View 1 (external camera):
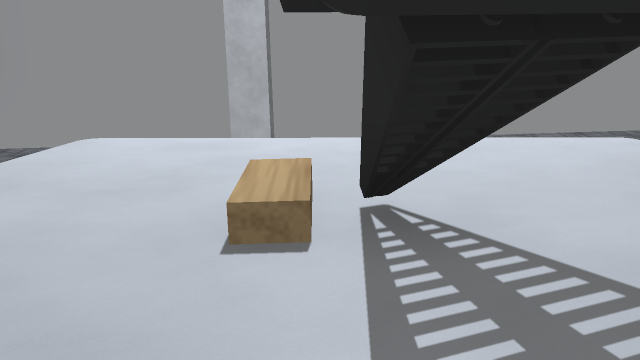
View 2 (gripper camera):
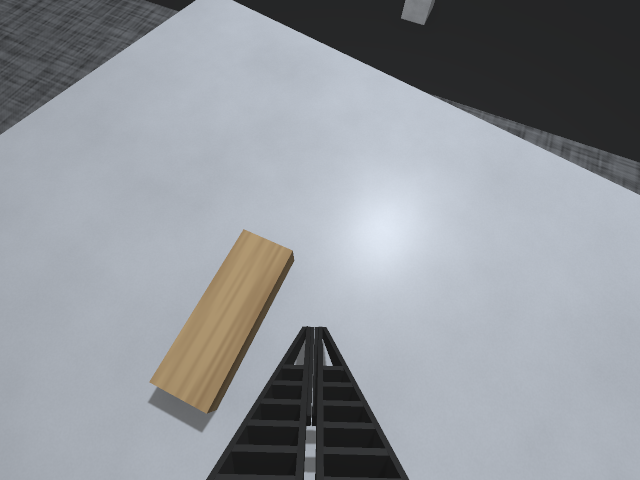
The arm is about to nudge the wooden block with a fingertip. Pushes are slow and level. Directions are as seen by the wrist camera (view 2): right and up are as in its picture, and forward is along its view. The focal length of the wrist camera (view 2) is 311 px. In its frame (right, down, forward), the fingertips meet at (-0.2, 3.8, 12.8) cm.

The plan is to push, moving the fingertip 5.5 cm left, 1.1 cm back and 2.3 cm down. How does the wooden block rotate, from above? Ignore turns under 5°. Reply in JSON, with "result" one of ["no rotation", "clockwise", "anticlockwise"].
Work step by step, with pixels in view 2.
The push goes from (314, 331) to (166, 402).
In view 2, it goes mostly left.
The center of mass is at (231, 313).
The push's line passes below the center of mass.
Pushing left, below the center of mass, turns it clockwise.
Answer: {"result": "clockwise"}
